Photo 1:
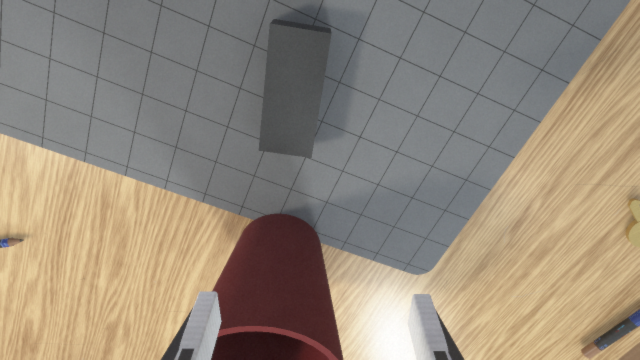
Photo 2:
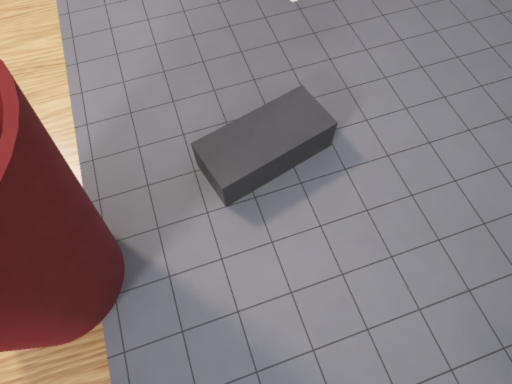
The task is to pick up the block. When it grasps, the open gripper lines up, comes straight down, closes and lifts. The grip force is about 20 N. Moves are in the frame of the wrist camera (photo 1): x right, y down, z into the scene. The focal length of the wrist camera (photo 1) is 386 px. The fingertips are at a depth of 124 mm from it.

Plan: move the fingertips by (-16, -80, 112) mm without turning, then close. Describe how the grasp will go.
It's held firmly, and lifts cleanly.

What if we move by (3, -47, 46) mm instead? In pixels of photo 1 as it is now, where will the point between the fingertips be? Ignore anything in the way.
(323, 167)

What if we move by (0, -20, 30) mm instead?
(315, 233)
